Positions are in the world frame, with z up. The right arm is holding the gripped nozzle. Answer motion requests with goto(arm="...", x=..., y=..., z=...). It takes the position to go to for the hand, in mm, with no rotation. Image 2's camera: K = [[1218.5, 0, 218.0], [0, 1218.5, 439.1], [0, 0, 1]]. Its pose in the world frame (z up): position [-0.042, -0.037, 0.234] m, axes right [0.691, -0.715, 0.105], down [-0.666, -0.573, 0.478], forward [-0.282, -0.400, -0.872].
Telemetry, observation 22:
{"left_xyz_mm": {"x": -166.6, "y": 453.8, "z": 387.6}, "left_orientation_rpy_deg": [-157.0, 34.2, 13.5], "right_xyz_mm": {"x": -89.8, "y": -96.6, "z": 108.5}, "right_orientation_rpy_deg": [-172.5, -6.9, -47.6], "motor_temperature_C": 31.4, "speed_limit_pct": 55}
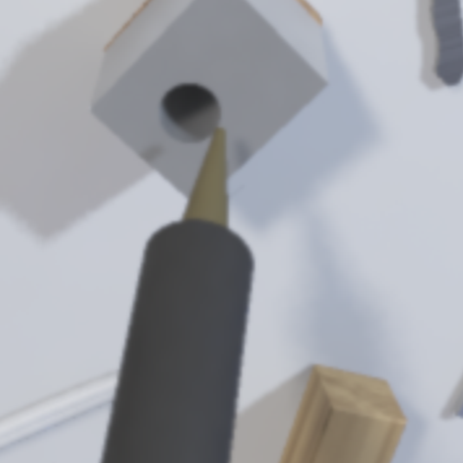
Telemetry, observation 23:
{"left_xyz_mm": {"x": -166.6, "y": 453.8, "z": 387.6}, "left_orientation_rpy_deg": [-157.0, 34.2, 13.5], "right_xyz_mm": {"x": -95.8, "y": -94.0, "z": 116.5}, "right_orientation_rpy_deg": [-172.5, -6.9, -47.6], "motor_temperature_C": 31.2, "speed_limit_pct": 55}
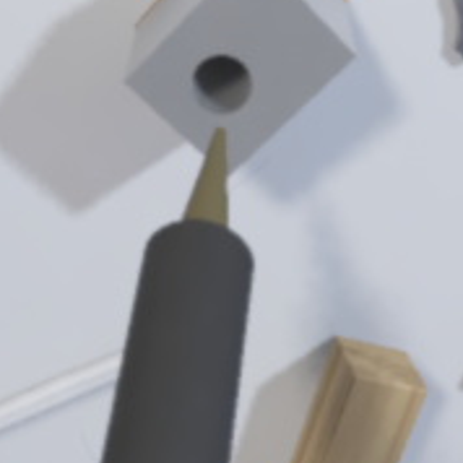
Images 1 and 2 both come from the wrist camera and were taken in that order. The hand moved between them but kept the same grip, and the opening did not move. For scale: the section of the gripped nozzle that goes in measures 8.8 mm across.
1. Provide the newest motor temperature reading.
31.2 C
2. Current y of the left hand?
453.8 mm
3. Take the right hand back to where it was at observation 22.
goto(arm="right", x=-89.8, y=-96.6, z=108.5)
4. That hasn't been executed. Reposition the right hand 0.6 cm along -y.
goto(arm="right", x=-95.8, y=-100.0, z=116.5)
